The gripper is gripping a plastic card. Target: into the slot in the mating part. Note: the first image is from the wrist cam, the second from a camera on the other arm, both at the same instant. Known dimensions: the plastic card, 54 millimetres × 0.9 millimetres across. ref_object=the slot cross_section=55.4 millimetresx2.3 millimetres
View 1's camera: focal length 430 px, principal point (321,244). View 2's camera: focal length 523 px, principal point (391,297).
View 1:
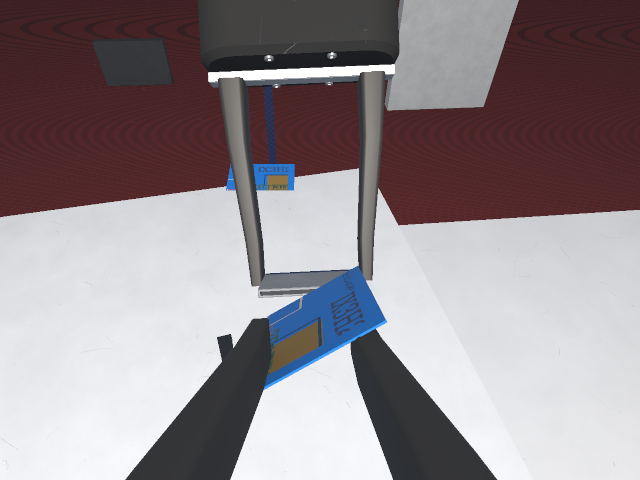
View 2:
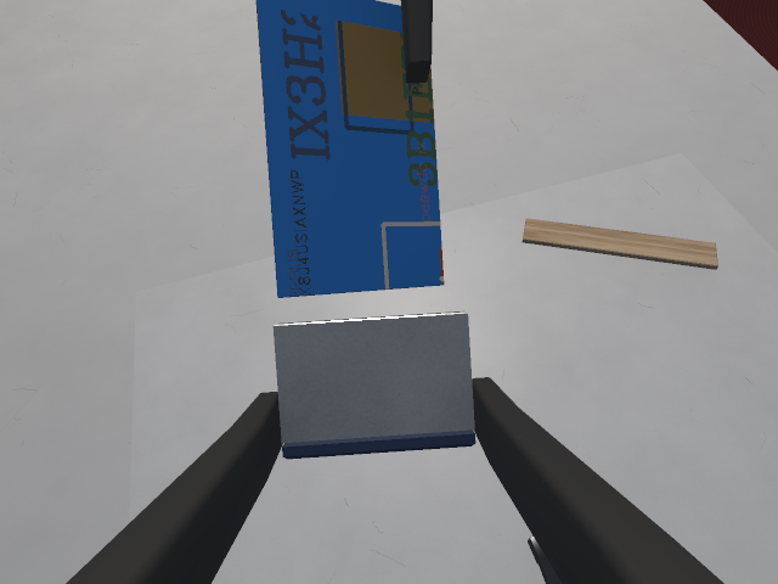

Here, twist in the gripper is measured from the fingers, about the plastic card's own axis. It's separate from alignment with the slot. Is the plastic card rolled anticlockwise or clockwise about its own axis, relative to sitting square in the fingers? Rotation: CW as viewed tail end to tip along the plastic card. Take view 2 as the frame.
anticlockwise
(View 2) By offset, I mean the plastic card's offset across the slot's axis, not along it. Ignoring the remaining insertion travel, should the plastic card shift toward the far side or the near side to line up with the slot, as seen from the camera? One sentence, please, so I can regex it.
It should shift toward the far side.
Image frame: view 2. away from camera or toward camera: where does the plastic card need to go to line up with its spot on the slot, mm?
away from camera, 2 mm
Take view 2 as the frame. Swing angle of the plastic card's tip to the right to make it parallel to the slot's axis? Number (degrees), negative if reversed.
0
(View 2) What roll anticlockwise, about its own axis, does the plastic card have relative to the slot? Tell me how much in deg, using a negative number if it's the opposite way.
27
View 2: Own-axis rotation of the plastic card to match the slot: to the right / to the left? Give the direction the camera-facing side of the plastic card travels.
left
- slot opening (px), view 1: (311,291)
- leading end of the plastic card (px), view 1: (312,291)
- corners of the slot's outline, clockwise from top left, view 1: (260,291), (363,286), (363,290), (260,295)
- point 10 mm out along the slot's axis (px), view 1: (311,296)
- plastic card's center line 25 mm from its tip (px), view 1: (312,306)
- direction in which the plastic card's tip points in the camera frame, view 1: [-0.02, -0.15, 0.99]
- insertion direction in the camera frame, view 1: [-0.02, -0.15, 0.99]
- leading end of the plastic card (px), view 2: (367,291)
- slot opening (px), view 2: (370,317)
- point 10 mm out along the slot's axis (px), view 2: (368,284)
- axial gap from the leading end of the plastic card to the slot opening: 8 mm
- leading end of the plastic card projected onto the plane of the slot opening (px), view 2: (369,318)
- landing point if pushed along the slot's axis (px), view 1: (312,287)
